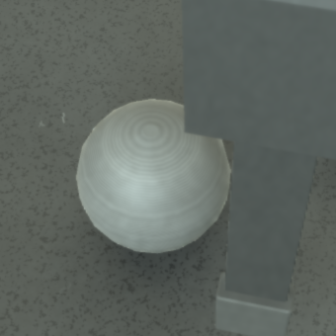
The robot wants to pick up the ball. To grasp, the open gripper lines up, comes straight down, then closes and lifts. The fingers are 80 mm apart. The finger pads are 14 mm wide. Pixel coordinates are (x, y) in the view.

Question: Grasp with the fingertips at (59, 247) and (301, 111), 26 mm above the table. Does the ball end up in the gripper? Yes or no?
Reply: Yes
